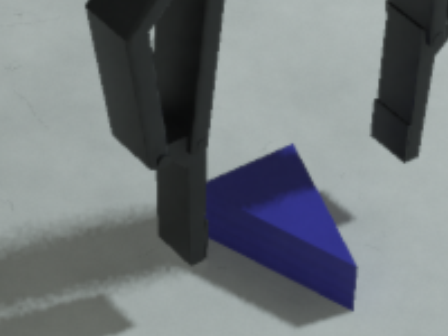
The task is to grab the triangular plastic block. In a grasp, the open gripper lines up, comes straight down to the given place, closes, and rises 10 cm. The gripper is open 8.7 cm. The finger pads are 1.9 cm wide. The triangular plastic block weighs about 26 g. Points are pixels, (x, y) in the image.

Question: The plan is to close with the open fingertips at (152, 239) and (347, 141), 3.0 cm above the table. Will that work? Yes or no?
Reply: No
